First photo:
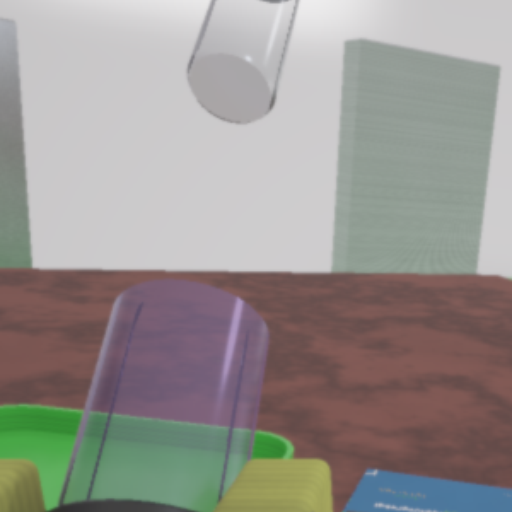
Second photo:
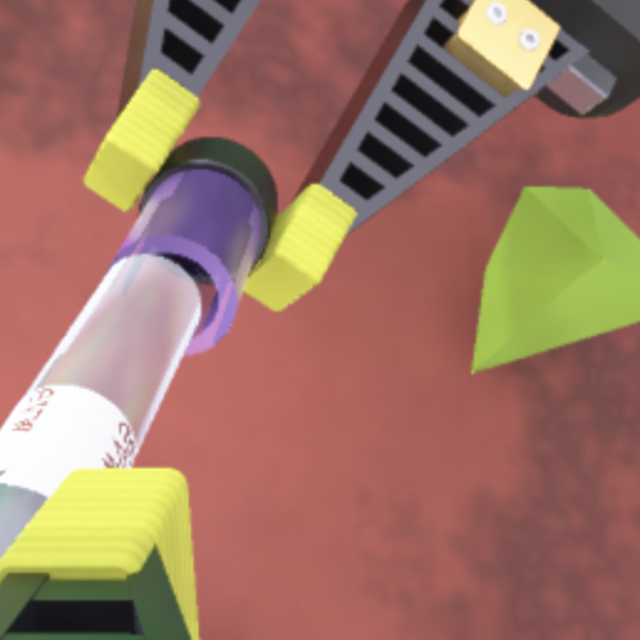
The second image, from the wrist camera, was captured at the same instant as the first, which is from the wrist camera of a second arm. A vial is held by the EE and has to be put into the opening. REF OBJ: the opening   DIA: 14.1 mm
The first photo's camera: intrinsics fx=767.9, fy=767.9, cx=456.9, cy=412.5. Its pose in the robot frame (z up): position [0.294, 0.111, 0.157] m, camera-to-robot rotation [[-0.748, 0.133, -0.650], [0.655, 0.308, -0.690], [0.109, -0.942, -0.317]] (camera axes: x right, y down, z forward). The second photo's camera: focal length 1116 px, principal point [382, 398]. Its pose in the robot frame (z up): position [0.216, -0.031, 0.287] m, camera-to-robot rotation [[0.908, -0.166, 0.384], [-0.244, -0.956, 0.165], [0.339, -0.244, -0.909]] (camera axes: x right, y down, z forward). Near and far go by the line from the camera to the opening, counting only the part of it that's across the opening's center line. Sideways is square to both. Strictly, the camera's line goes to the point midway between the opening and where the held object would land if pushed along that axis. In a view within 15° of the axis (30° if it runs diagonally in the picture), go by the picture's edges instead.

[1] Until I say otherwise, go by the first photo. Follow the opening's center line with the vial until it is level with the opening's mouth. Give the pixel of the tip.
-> [192, 255]
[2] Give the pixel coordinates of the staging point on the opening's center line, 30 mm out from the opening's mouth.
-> [227, 165]
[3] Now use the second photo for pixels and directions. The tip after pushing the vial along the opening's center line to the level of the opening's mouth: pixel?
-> [196, 209]
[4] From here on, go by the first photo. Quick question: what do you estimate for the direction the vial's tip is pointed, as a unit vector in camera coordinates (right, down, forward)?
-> [-0.03, 0.85, -0.53]
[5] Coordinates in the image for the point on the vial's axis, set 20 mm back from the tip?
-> [255, 5]
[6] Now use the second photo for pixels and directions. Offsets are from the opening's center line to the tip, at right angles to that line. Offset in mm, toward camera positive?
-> 14.2 mm
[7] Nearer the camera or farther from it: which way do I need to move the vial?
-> Farther from it.
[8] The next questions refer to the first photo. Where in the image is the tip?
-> [230, 89]
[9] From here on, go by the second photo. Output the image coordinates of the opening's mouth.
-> [170, 297]
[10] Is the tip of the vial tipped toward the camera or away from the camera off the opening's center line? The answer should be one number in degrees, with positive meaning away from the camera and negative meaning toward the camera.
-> -2
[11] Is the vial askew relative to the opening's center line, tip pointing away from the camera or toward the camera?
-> Toward
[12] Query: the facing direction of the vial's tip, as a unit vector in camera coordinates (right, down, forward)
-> [0.07, -0.51, 0.86]
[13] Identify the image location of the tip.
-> [154, 297]
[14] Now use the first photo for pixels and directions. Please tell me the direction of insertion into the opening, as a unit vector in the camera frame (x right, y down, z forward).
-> [0.00, 0.86, -0.50]
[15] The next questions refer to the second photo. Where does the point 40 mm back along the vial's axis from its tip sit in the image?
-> [40, 497]
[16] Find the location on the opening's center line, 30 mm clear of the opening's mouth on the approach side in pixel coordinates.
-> [123, 401]
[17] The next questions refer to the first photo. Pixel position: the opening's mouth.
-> [193, 328]
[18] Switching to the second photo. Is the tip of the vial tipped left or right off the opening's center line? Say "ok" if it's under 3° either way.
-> ok
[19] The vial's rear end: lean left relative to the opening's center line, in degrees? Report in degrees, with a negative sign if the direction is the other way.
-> 2
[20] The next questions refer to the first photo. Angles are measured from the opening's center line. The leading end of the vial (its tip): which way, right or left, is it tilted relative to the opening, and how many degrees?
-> Left, 2°
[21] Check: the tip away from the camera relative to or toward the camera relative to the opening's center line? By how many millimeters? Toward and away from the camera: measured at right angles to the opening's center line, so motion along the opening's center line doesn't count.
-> Toward, 14.3 mm
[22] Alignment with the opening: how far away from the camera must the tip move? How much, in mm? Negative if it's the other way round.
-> 14.3
